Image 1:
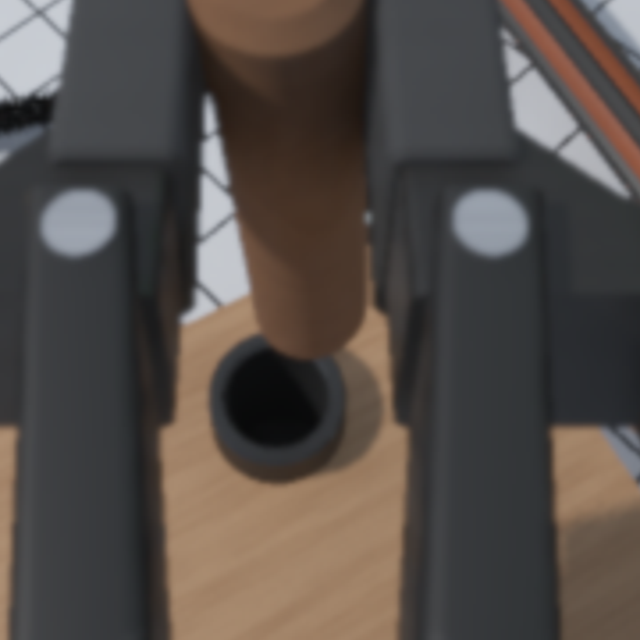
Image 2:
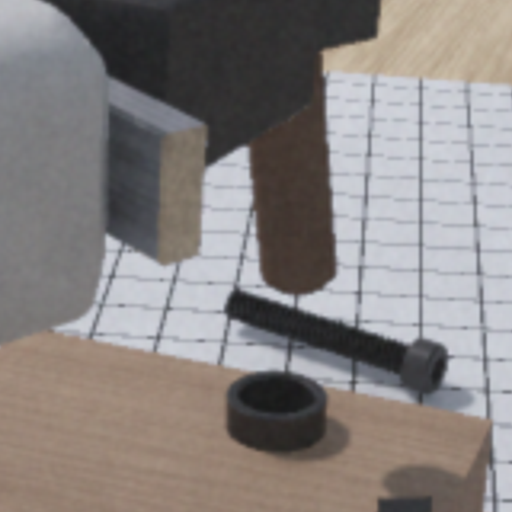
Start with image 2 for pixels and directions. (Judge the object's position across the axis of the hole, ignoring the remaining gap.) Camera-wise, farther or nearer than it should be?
Nearer
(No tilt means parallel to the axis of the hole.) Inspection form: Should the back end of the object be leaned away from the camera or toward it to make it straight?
The back end should be leaned 4° away from the camera.
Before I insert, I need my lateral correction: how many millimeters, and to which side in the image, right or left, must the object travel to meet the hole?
3.3 mm, left
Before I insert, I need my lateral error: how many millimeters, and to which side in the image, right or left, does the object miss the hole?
3.3 mm, right
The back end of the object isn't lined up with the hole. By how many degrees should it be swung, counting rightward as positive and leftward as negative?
+6°
